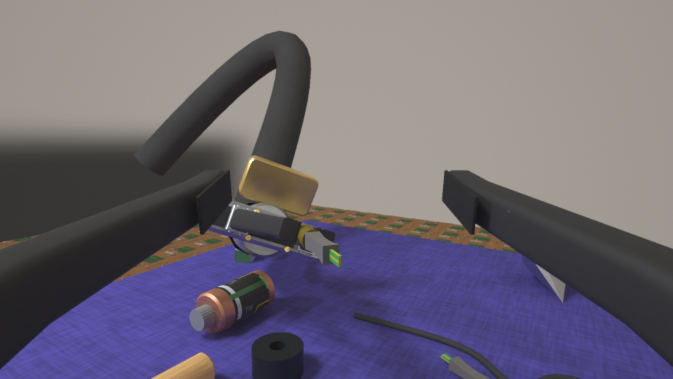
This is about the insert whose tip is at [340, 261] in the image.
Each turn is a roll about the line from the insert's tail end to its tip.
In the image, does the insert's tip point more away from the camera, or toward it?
toward
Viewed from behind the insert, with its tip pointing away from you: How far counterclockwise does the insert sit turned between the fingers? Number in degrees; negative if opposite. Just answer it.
-20.8
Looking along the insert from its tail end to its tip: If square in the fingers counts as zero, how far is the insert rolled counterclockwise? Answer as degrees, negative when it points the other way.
-20.8
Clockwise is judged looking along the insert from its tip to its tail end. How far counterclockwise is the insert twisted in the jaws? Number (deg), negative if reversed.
20.8
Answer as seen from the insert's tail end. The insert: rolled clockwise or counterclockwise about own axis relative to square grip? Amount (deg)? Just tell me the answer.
clockwise, 20.8°
